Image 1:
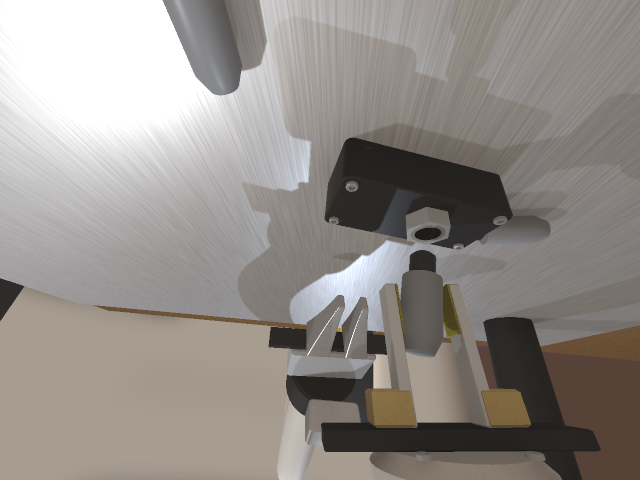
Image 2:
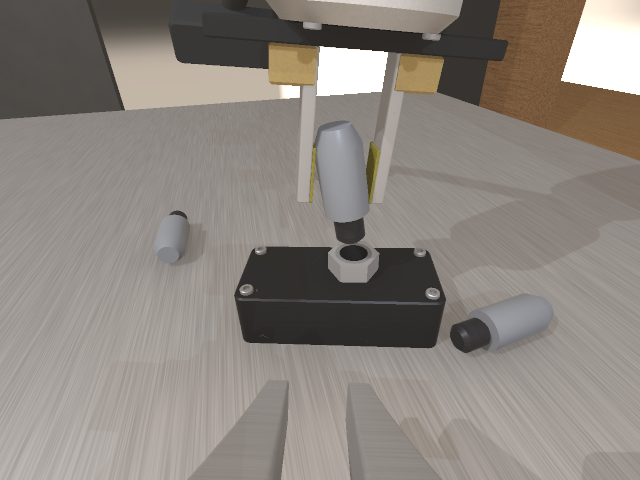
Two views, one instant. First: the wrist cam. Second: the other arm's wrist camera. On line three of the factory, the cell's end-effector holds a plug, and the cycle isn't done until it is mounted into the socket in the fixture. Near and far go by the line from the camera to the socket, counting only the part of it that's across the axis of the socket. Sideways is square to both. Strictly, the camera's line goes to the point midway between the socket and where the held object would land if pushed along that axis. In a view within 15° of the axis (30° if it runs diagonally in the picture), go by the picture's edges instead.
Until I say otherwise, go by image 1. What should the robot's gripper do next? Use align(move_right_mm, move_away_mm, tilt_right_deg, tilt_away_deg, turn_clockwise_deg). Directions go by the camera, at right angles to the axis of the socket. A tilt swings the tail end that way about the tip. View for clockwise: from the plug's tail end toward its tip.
align(3.6, -2.6, 7, 4, 0)
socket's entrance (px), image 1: (427, 234)
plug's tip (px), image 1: (422, 254)
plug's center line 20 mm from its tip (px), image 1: (421, 289)
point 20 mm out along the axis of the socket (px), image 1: (432, 268)
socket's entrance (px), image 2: (353, 252)
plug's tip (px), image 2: (351, 238)
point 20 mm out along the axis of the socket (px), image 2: (354, 214)
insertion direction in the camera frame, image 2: [0.03, 0.84, 0.54]
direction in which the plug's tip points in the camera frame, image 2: [0.17, 0.83, 0.53]
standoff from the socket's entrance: 10 mm
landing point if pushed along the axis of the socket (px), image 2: (350, 258)
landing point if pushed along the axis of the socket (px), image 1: (420, 237)
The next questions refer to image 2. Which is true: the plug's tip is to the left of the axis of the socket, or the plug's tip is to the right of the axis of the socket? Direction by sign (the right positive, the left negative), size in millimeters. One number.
-1
